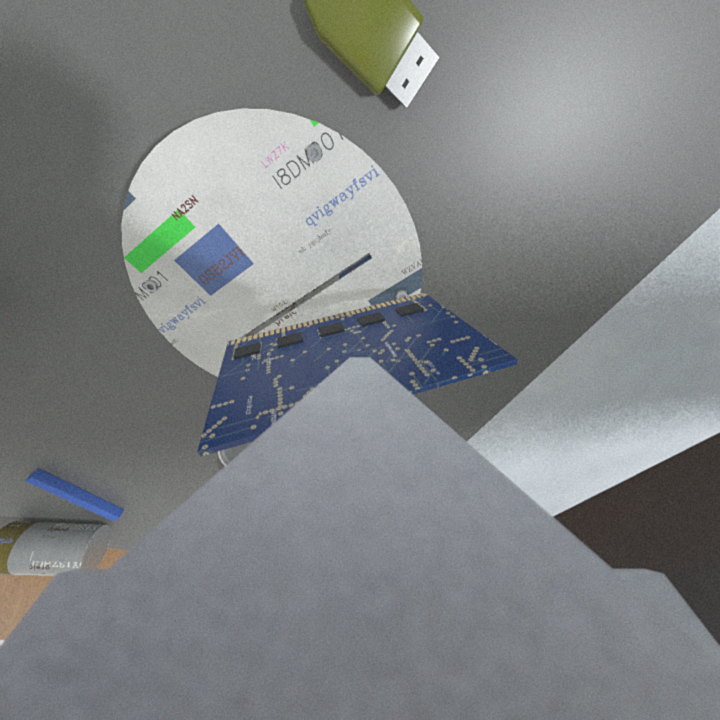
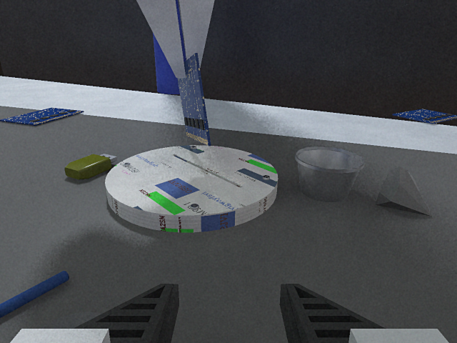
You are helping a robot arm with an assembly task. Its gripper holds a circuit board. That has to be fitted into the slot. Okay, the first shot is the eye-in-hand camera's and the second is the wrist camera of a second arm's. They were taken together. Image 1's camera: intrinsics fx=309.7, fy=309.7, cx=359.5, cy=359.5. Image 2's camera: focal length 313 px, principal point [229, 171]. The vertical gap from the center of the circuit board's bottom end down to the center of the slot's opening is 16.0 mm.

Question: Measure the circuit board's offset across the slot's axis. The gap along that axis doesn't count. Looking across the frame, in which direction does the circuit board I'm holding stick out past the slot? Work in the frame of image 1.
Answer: To the right.
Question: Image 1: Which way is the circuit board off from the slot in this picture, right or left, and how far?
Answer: Right, 15 mm
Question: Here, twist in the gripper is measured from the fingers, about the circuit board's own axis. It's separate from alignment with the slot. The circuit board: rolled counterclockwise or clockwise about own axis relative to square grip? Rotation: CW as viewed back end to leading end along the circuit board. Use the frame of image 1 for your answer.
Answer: counterclockwise
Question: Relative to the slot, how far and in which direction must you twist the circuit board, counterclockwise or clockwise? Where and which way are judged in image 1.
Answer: Twist it 24° counterclockwise.
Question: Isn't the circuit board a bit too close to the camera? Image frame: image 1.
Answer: Yes
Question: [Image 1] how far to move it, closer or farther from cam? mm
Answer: farther, 6 mm
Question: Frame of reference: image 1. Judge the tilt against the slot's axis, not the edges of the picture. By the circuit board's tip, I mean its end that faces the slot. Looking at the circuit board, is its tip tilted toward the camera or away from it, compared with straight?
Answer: away
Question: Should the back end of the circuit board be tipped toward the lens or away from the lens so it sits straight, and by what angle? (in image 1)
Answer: Away from the lens, 9°
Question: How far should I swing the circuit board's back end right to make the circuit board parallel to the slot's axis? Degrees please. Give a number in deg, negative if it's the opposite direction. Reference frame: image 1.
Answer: -9
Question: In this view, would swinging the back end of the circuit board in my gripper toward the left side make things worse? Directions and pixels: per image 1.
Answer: No
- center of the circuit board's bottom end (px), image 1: [330, 317]
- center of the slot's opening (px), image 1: [293, 306]
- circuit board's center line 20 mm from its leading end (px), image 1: [340, 340]
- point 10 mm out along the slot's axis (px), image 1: [290, 317]
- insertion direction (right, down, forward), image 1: [-0.05, -0.59, 0.80]
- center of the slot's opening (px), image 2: [203, 168]
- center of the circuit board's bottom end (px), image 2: [197, 140]
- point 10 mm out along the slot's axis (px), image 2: [203, 155]
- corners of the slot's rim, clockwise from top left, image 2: [172, 155], [175, 154], [242, 186], [239, 187]
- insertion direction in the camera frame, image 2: [-0.02, 0.92, 0.39]
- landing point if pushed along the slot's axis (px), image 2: [197, 160]
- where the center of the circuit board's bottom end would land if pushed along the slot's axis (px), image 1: [331, 299]
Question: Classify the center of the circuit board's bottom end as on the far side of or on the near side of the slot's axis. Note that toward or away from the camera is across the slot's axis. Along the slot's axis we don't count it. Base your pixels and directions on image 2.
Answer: far side
